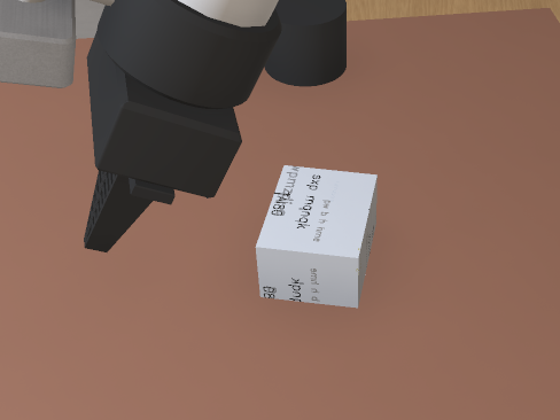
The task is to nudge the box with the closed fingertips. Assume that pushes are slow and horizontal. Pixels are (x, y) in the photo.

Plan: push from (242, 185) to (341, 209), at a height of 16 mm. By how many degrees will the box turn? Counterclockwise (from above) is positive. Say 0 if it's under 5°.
-57
